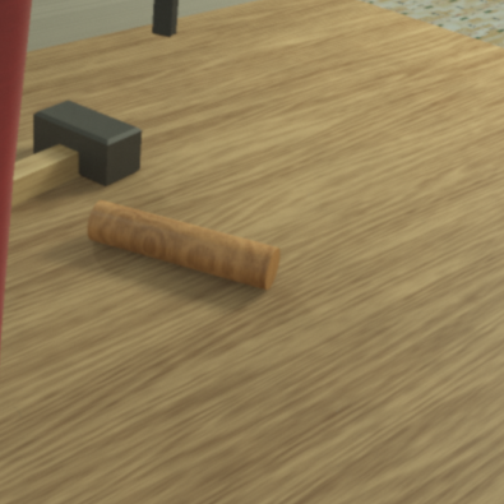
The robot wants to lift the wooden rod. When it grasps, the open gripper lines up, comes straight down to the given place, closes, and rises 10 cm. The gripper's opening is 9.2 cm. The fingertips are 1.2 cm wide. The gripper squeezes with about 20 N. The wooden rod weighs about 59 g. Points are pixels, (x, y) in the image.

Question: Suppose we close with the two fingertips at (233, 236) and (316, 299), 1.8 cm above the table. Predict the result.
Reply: A finger catches its edge, and pushes it aside.
